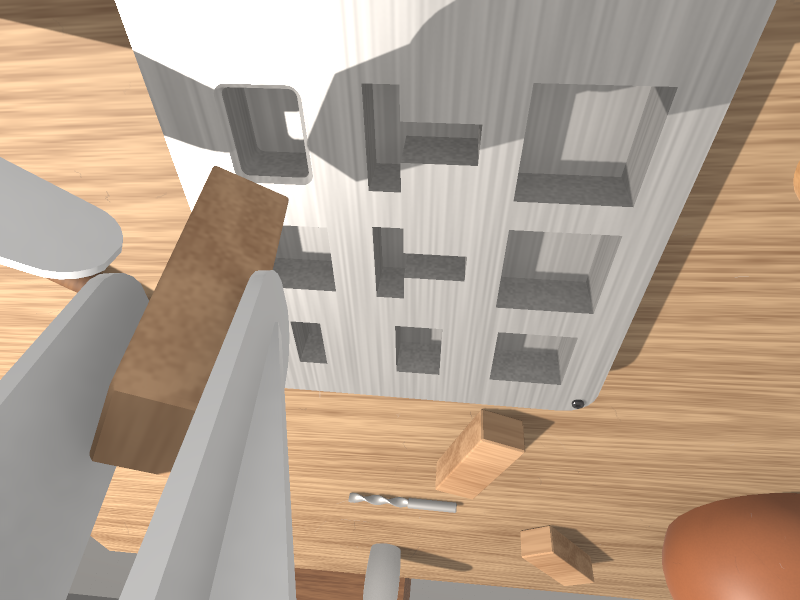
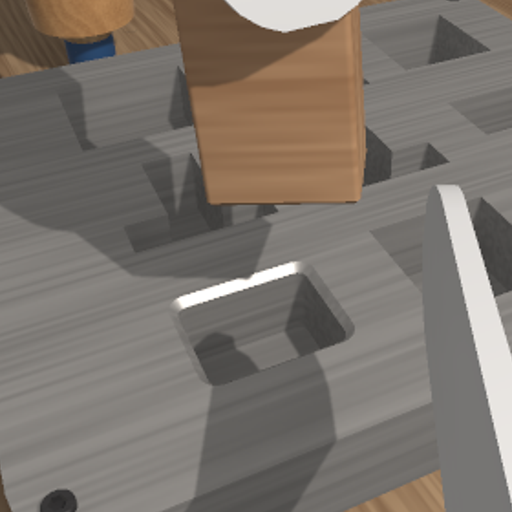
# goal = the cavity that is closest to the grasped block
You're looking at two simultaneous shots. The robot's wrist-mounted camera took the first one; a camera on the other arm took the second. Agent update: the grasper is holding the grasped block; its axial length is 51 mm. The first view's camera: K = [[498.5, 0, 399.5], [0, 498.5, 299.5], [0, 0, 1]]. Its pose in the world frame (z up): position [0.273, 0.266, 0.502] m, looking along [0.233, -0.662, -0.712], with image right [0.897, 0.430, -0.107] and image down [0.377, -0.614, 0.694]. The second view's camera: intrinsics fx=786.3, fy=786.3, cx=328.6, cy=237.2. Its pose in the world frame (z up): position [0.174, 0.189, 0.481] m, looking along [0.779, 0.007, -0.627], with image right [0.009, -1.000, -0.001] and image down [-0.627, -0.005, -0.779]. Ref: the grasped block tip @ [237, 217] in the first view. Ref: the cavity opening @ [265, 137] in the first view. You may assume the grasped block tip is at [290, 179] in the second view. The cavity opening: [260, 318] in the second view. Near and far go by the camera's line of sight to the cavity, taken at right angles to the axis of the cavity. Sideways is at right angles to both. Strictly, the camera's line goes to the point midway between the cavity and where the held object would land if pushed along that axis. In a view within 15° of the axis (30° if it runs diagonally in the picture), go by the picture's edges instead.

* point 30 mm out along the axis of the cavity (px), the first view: [217, 212]
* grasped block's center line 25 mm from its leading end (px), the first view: [207, 302]
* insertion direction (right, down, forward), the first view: [0.11, -0.69, 0.71]
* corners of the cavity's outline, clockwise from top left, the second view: [174, 304], [302, 264], [350, 332], [210, 381]
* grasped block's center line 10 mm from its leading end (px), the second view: [283, 108]
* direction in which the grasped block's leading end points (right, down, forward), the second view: [0.07, 0.85, 0.52]
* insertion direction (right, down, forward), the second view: [0.00, 0.78, 0.63]
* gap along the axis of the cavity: 23.3 mm
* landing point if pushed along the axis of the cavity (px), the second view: [295, 306]
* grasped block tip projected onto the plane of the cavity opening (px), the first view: [271, 160]
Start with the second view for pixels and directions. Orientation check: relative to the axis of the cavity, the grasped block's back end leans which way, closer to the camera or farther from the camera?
farther
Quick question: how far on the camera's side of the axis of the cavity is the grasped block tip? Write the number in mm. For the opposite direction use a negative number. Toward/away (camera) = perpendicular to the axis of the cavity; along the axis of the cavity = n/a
-2.1
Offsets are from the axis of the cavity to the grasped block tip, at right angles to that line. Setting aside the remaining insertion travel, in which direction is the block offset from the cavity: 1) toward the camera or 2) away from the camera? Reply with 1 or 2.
2
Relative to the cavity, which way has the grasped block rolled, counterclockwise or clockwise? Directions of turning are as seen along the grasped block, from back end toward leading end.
clockwise
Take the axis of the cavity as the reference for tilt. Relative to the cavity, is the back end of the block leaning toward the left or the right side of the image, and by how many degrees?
Toward the left side, 3 degrees
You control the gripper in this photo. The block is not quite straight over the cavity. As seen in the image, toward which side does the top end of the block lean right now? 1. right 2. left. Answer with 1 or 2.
2
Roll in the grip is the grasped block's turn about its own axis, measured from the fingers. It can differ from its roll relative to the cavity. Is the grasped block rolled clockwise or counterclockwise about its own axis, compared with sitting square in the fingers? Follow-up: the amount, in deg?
31° clockwise
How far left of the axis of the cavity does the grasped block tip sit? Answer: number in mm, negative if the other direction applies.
-5.3
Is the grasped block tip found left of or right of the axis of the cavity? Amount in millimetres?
5.3 mm right
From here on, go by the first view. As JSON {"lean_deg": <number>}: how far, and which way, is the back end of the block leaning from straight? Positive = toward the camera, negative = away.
{"lean_deg": 5}
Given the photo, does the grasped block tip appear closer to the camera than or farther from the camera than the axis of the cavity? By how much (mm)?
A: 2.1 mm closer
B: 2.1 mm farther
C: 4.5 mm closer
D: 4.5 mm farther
D
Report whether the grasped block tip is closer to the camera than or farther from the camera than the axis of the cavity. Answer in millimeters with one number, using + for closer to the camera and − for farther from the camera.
-4.5
